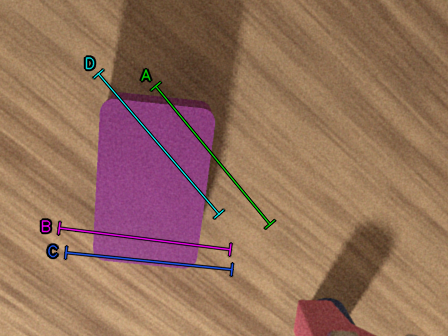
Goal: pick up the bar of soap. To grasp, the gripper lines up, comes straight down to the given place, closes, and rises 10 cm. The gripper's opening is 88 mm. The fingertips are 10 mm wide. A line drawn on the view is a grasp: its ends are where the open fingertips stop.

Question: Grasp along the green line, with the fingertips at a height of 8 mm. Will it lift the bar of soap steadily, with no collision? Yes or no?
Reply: No
